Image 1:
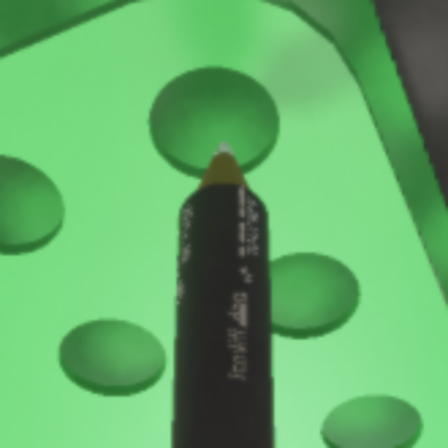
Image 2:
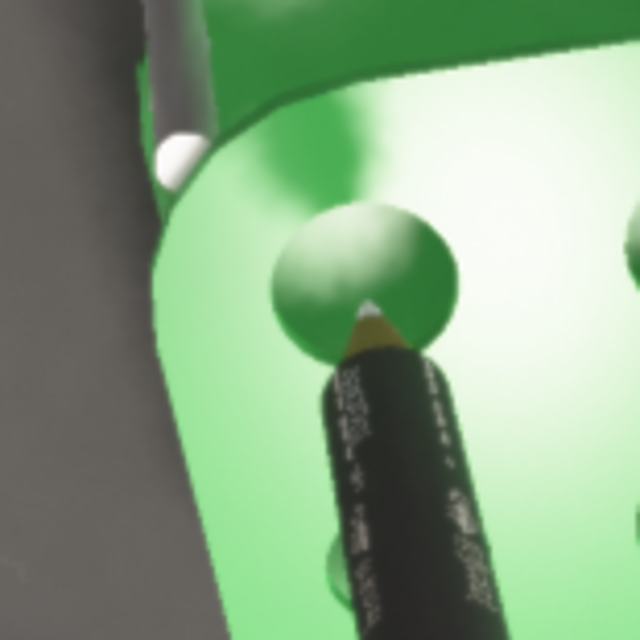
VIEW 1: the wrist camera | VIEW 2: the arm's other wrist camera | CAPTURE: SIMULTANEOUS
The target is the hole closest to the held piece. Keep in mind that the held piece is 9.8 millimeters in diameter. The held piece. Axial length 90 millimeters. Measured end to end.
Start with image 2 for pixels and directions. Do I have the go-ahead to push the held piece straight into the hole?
Yes. It's lined up and straight, so guide it straight in.
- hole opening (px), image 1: (214, 126)
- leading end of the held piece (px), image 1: (223, 145)
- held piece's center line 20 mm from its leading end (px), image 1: (223, 265)
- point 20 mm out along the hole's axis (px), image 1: (212, 242)
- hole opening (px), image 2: (366, 290)
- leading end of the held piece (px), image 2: (367, 307)
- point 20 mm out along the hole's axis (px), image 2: (395, 438)
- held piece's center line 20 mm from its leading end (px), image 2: (398, 460)
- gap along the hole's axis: 4.5 mm
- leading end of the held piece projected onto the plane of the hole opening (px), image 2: (361, 275)
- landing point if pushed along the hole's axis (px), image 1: (224, 120)
